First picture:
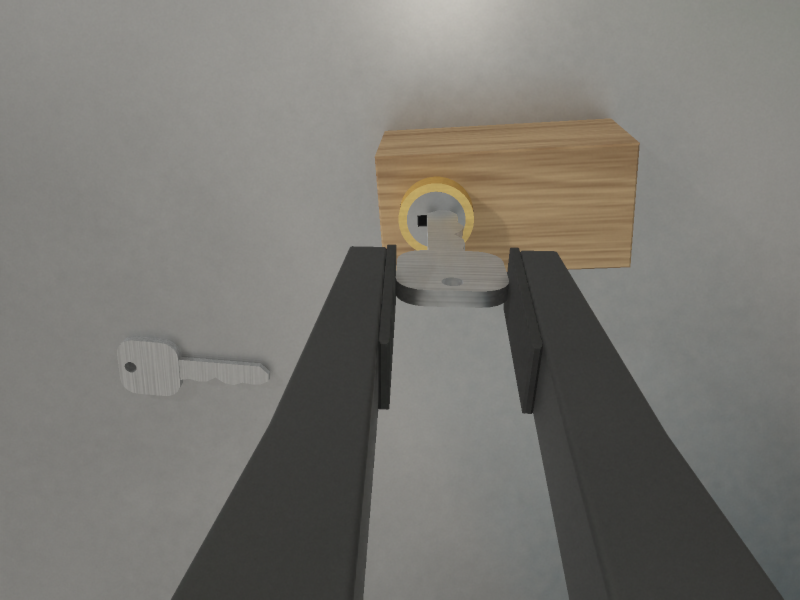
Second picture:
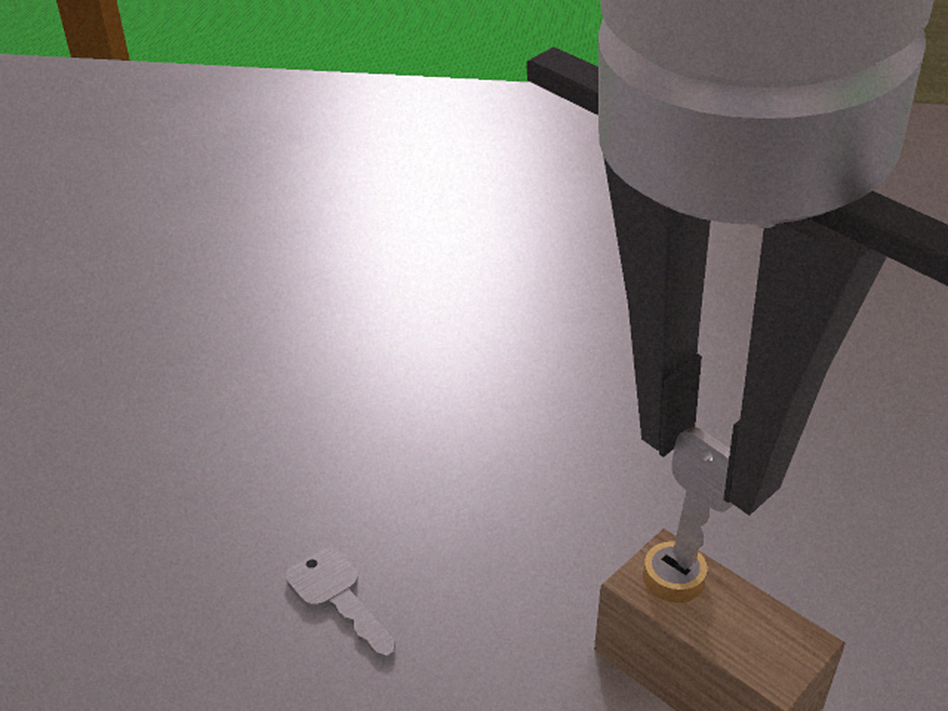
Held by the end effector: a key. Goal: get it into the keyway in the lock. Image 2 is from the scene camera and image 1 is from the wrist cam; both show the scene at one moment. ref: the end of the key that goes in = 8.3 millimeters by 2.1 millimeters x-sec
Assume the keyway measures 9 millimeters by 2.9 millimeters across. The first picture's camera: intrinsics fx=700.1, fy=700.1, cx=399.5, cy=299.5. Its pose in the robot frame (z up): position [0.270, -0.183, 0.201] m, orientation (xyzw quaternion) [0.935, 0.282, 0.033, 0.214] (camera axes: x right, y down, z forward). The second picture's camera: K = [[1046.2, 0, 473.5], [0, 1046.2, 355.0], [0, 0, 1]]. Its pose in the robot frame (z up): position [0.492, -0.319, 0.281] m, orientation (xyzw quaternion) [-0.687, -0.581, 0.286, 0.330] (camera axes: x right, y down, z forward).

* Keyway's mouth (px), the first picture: (436, 220)
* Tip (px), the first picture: (443, 214)
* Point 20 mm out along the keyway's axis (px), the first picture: (434, 249)
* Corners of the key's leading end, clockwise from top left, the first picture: (438, 210), (449, 210), (448, 218), (438, 218)
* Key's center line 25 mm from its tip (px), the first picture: (447, 249)
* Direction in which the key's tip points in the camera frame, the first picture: [0.03, -0.40, 0.91]
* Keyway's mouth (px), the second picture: (675, 564)
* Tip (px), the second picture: (684, 565)
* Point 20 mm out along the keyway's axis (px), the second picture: (683, 518)
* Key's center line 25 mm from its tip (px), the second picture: (697, 507)
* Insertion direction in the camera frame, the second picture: [0.01, 0.79, 0.62]
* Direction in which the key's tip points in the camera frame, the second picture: [-0.02, 0.78, 0.63]
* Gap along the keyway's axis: 0.0 cm
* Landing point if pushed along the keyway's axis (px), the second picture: (684, 565)
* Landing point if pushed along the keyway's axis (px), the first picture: (443, 214)
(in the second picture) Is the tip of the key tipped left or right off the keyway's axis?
Left
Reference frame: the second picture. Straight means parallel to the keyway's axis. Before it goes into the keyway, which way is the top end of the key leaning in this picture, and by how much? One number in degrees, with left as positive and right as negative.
-2.1°
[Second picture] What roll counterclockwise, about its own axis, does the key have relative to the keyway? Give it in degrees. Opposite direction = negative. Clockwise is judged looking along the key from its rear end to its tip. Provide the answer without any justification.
-4.8
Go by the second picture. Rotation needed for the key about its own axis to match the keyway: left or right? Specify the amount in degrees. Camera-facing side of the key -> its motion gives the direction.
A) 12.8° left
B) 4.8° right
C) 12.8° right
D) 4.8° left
B
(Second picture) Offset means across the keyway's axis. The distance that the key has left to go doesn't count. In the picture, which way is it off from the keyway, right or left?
right
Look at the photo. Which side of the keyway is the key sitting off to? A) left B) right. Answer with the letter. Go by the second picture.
B
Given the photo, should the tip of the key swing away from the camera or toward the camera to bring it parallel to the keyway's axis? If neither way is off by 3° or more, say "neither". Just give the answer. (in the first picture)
neither
